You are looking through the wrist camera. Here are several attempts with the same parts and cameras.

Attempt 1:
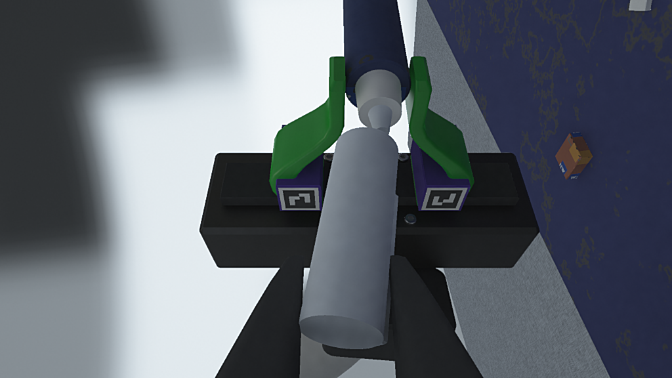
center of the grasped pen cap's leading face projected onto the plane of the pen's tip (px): (365, 133)
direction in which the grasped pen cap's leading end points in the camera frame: [0.15, -0.77, 0.62]
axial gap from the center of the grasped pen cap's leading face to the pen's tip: 7 mm

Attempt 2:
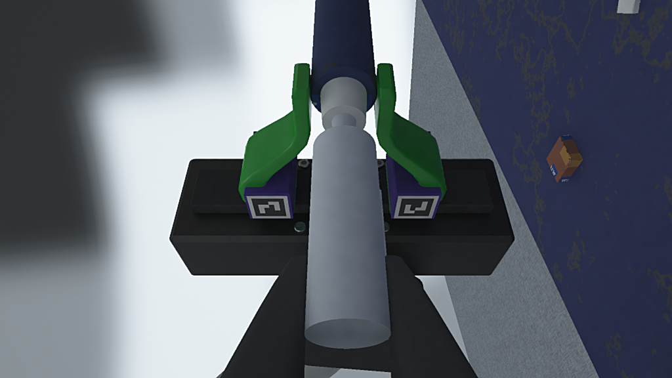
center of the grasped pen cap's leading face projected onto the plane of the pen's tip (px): (344, 141)
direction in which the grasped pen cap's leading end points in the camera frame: [0.00, -0.79, 0.62]
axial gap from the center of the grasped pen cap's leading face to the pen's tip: 2 mm

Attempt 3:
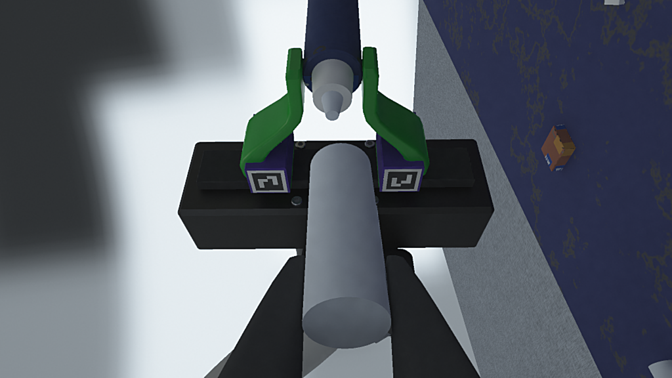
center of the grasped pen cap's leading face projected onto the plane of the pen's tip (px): (340, 120)
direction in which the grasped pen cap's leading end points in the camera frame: [-0.02, -0.63, 0.78]
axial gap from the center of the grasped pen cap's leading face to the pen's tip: 21 mm

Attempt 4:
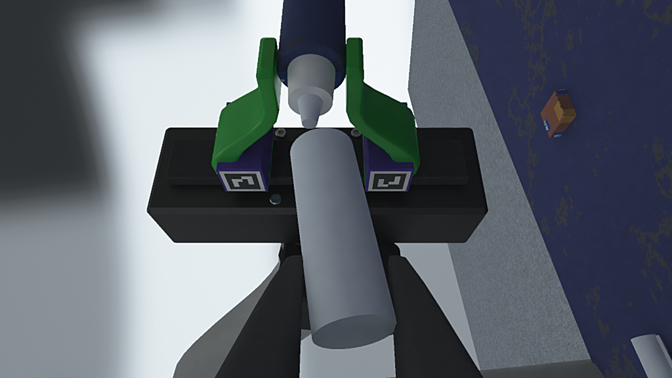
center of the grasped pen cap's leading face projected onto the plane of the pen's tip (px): (322, 133)
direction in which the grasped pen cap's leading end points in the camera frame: [-0.15, -0.77, 0.63]
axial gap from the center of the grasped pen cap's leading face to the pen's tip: 6 mm

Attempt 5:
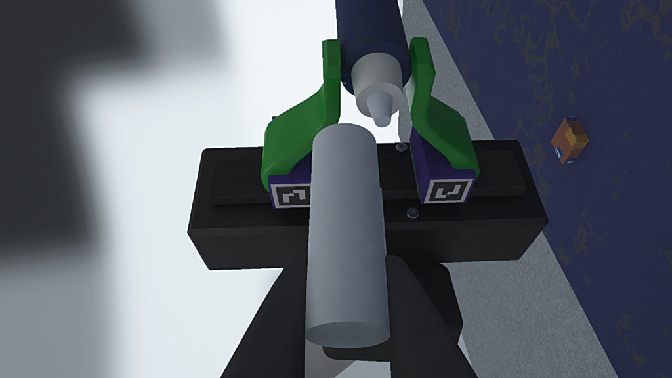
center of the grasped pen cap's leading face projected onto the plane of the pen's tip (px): (344, 143)
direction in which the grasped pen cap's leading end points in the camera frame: [0.00, -0.81, 0.59]
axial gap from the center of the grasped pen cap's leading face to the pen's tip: 0 mm

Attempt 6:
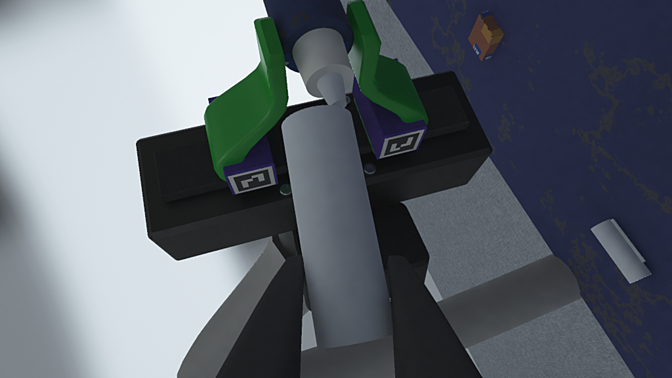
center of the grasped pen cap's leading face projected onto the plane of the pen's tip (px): (313, 110)
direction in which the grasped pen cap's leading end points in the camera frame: [-0.18, -0.95, 0.25]
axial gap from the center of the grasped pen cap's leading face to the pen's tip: 3 mm

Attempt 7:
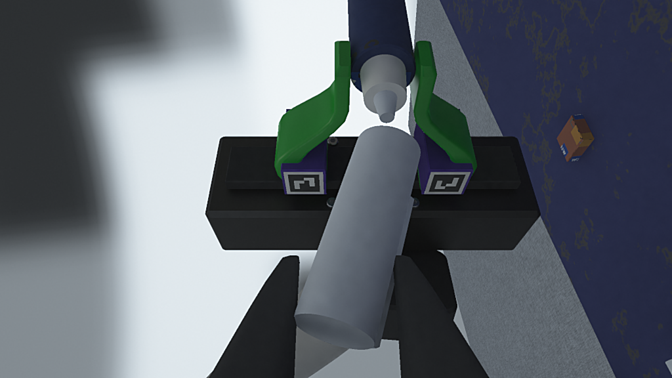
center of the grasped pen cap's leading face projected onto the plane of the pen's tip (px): (385, 117)
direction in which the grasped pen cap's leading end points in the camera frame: [0.29, -0.78, 0.56]
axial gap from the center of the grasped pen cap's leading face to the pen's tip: 12 mm

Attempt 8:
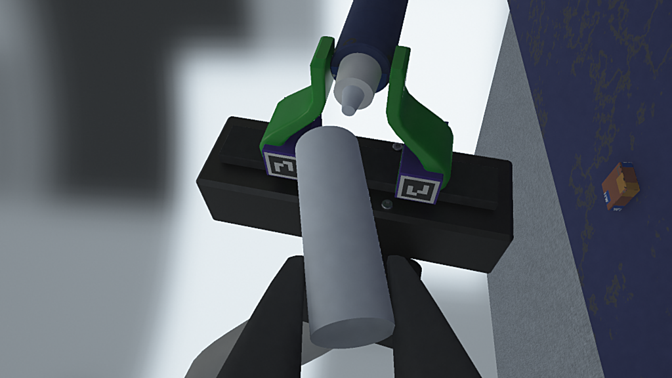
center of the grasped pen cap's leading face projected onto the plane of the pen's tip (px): (341, 103)
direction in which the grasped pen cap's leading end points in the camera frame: [-0.12, -0.79, 0.61]
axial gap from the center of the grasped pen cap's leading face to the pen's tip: 19 mm
